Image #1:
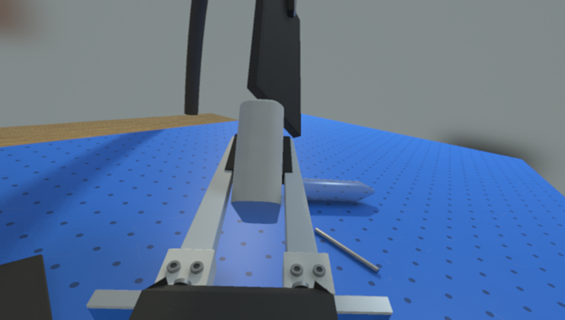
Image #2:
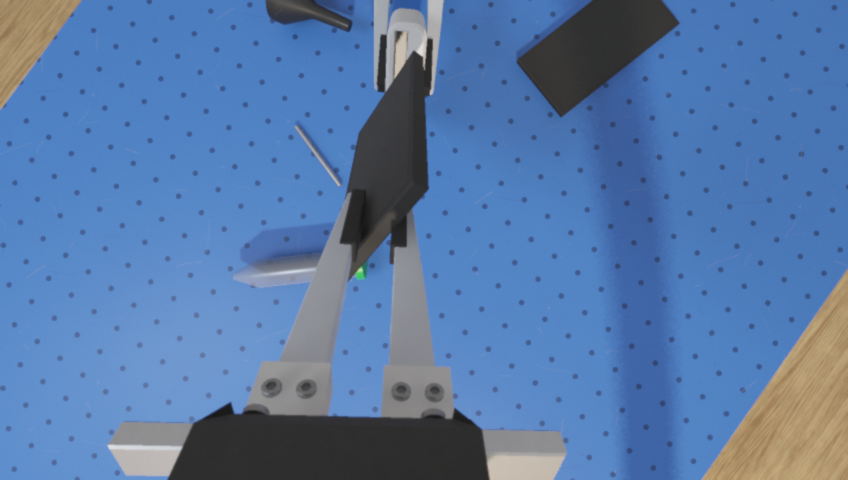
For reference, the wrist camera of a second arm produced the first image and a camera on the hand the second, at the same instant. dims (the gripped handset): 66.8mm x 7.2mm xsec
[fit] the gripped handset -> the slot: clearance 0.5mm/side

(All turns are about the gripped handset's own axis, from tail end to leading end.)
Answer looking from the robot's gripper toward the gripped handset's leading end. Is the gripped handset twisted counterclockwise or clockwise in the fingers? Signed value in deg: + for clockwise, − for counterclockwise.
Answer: 30
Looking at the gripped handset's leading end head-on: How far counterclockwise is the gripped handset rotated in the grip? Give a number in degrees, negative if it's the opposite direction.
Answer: 30
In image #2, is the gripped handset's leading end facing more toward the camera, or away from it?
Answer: Away
